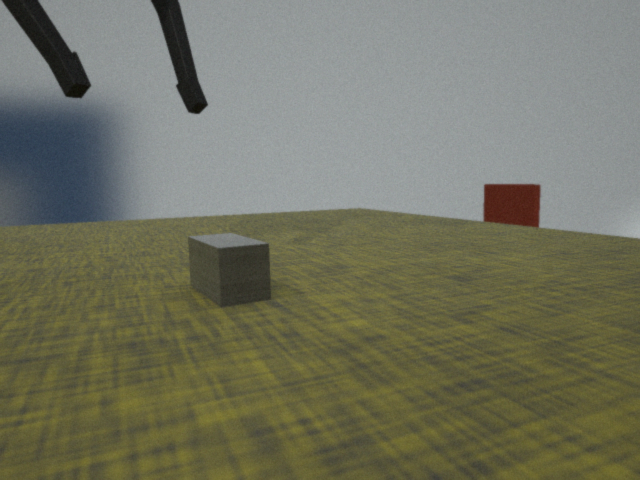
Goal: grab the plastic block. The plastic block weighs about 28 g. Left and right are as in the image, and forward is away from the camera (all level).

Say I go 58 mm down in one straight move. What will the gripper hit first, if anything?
Nothing
